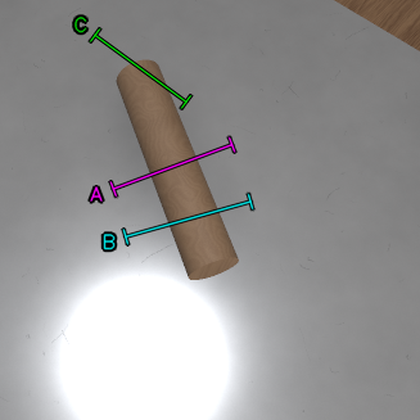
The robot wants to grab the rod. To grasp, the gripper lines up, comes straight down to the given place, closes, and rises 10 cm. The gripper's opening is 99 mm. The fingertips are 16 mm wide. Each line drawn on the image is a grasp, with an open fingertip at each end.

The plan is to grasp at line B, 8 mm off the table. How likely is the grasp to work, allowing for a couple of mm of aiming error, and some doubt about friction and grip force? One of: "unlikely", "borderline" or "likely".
likely
